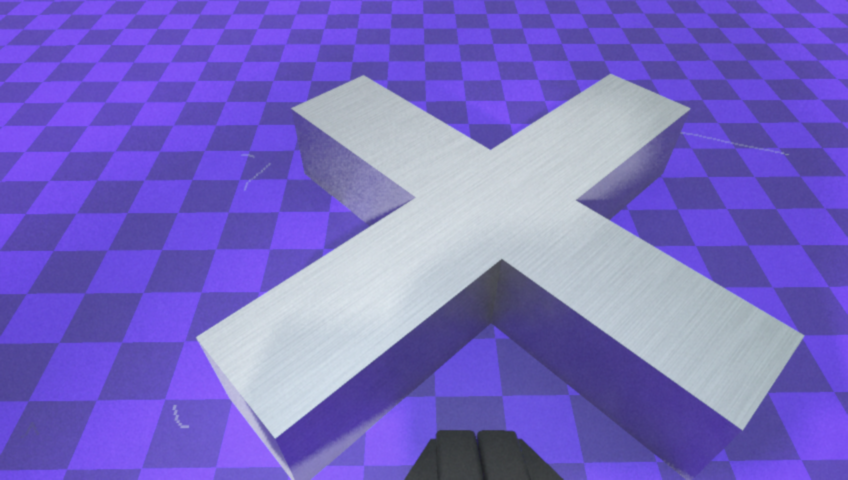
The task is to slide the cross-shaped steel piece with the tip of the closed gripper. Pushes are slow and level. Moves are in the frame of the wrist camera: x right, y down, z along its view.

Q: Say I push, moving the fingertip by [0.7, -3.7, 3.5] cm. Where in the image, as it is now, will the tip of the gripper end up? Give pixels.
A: [491, 252]

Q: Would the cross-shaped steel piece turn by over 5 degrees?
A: No.
